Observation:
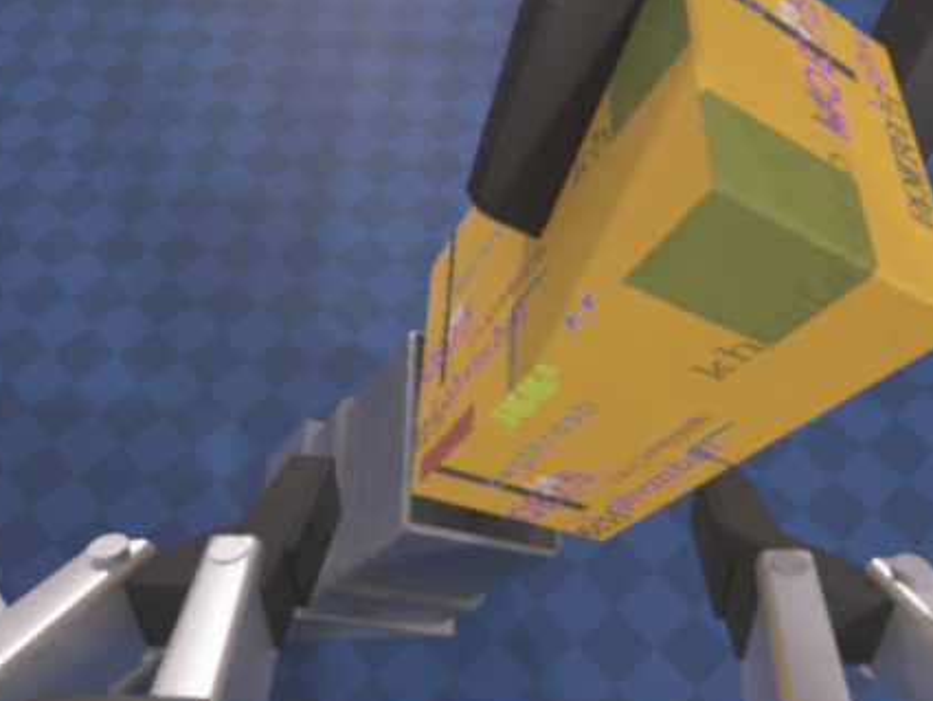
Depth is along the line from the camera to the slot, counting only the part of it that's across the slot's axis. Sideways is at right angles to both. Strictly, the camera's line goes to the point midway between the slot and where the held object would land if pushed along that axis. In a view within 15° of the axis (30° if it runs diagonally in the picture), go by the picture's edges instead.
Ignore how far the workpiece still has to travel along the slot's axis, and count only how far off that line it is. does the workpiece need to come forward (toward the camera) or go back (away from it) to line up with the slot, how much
back, 15.0 mm
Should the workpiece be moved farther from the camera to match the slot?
Yes
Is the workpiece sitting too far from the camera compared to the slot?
No
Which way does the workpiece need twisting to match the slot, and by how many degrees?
Counterclockwise, 3°
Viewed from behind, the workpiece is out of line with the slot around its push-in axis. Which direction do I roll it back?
Counterclockwise
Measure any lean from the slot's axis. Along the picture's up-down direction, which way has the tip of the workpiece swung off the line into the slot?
Downward
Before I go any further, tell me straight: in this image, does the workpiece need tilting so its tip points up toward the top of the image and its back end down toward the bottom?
Yes
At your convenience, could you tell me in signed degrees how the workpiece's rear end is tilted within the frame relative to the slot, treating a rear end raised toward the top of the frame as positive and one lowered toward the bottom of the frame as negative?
+3°
